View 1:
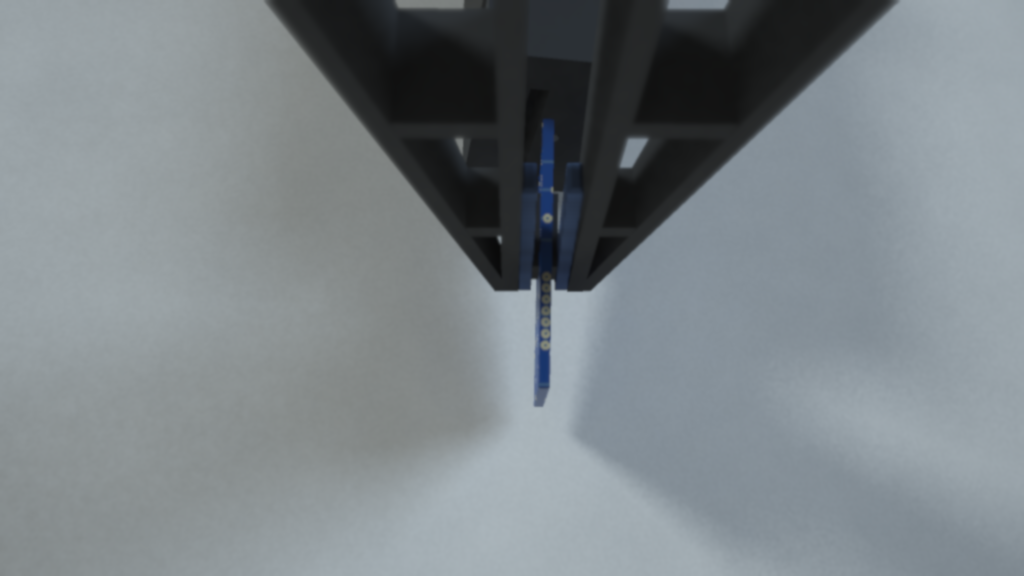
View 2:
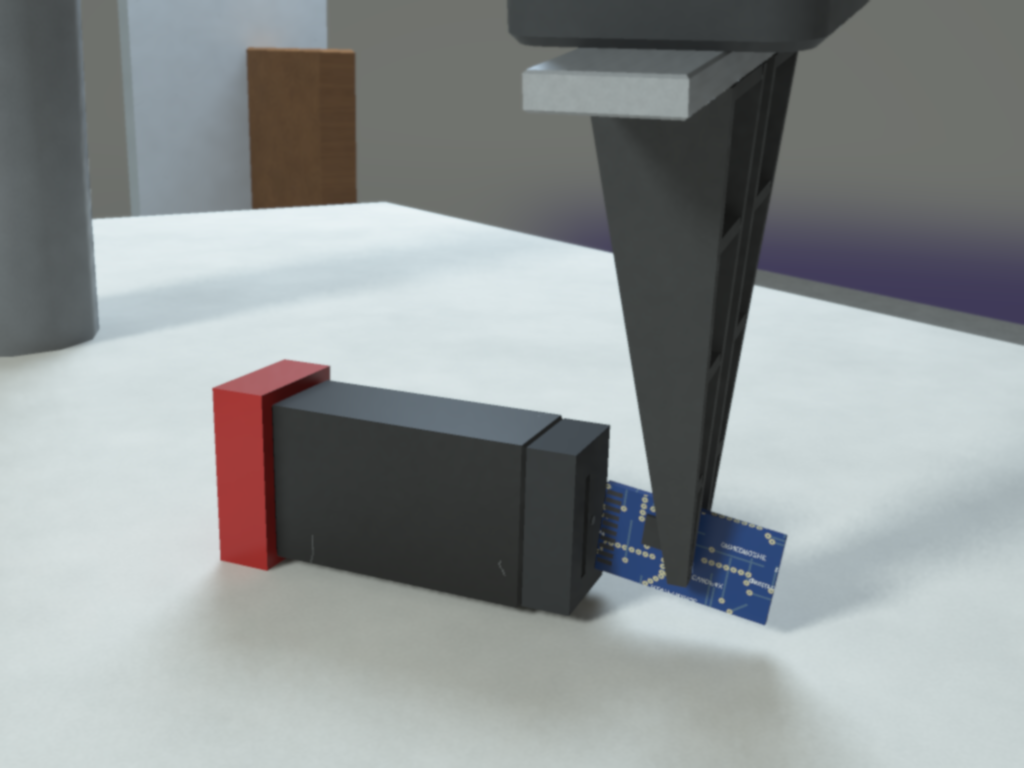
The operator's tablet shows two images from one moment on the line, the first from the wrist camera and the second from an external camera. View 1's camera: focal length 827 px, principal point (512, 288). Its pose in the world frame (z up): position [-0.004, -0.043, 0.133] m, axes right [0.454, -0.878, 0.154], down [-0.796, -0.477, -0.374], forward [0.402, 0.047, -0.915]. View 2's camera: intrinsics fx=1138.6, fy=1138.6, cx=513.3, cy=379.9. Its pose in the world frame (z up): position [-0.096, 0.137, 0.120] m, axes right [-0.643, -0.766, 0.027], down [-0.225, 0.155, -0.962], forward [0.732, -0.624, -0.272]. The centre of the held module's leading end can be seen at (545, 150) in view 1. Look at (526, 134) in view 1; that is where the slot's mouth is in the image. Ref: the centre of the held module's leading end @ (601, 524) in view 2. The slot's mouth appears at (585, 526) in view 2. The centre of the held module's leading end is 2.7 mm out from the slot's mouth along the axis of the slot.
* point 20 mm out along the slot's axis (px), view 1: (527, 247)
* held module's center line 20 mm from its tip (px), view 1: (543, 271)
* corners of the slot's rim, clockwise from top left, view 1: (530, 88), (549, 90), (522, 172), (506, 171)
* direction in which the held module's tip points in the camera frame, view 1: [0.03, -0.97, 0.25]
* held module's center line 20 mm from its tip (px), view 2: (687, 552)
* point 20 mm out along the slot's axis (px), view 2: (673, 543)
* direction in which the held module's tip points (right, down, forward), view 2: [-0.91, -0.26, 0.33]
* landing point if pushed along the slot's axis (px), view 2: (590, 522)
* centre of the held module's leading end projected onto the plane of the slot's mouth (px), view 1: (545, 136)

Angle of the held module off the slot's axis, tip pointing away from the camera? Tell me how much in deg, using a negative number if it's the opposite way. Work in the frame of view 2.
-3

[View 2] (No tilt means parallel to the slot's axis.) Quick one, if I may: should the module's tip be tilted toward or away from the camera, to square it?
Away

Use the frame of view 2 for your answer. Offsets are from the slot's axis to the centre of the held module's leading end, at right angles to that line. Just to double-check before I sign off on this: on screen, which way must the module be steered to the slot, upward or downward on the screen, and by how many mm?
Downward, 1.1 mm

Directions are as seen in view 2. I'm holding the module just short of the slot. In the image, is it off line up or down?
up

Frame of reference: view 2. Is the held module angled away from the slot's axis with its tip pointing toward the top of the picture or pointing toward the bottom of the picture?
up

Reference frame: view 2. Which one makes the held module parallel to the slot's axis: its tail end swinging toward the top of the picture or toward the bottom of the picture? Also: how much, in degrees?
up, 7°

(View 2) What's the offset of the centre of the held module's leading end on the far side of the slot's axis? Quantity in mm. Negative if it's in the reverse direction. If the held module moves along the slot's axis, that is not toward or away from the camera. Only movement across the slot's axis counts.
2.9

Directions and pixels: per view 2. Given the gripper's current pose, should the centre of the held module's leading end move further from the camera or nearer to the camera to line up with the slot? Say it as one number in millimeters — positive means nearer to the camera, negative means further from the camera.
2.9

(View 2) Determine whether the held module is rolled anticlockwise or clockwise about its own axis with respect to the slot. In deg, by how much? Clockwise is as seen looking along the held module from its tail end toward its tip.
anticlockwise, 9°

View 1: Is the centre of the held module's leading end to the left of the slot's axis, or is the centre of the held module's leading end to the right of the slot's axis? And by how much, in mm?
right, 3.0 mm
